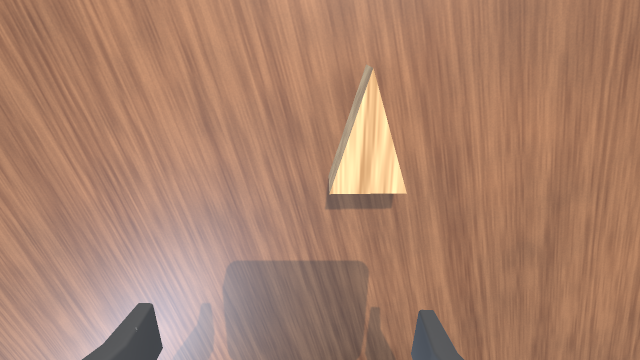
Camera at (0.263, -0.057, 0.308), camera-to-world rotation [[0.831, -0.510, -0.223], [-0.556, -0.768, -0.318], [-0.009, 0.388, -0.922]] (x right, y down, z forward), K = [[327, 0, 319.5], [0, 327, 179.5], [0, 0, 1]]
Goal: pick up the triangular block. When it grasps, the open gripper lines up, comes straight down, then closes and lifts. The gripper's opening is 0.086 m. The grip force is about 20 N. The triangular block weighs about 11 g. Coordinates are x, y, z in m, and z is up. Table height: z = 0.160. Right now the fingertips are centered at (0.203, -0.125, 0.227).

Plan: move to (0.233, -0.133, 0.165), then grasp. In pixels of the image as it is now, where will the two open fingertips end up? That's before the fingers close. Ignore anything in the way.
(271, 212) and (443, 216)

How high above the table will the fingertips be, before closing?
0.005 m

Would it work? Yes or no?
No
